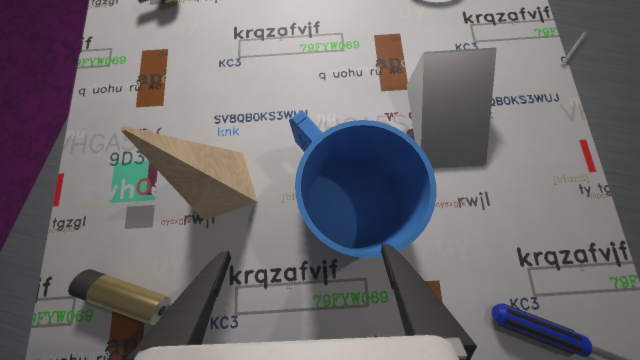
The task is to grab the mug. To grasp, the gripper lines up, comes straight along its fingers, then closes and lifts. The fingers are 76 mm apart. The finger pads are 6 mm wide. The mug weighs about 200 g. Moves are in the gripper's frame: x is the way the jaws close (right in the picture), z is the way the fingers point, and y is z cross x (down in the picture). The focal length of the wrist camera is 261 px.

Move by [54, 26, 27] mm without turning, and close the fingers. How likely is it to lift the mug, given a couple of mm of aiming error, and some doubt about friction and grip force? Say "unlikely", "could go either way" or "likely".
unlikely

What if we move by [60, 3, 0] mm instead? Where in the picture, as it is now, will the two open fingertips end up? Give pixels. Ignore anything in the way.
[349, 253] and [499, 246]

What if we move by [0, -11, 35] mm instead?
[242, 195] and [369, 189]

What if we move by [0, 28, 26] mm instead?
[250, 254] and [369, 248]

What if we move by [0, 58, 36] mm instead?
[261, 271] and [364, 267]

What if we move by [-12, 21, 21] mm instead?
[227, 253] and [351, 247]

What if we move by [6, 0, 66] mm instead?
[263, 183] and [369, 178]

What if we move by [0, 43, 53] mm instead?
[261, 240] and [360, 235]

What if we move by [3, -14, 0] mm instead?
[230, 232] and [390, 225]
